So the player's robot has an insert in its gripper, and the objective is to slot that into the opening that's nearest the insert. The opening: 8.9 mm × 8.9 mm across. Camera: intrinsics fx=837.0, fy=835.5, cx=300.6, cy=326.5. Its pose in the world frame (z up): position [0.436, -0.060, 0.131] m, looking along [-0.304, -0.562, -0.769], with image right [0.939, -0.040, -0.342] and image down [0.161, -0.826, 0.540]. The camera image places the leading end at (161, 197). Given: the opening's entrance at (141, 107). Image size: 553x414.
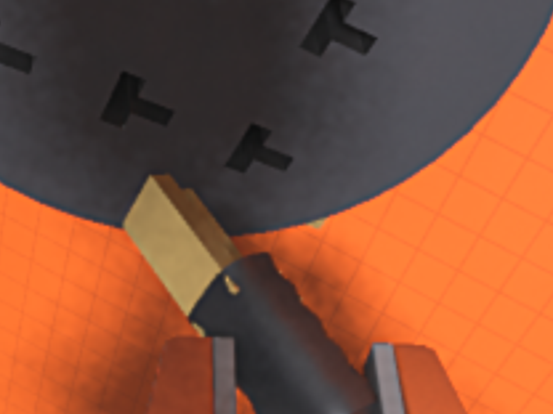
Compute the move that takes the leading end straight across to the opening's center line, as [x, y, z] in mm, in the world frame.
[-2.9, -1.6, 0.9]

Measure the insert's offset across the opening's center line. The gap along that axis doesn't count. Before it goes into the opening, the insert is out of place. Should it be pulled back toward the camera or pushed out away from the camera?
Pushed out

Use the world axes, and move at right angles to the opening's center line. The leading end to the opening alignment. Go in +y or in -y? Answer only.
-y

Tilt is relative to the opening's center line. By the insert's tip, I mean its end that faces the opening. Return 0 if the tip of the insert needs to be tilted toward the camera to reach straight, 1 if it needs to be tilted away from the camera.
1

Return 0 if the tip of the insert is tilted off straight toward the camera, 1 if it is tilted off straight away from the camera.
0

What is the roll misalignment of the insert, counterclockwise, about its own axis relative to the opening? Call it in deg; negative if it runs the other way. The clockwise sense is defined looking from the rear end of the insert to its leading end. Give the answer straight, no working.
-3

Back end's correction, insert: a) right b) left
b

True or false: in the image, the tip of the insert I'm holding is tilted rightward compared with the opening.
False

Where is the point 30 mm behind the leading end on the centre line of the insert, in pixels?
(304, 389)

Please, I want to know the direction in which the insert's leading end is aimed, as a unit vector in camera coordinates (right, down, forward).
[-0.58, -0.76, 0.30]

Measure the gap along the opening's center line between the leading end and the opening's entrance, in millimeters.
20.8 mm

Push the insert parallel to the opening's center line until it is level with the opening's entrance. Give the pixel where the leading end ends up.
(161, 95)
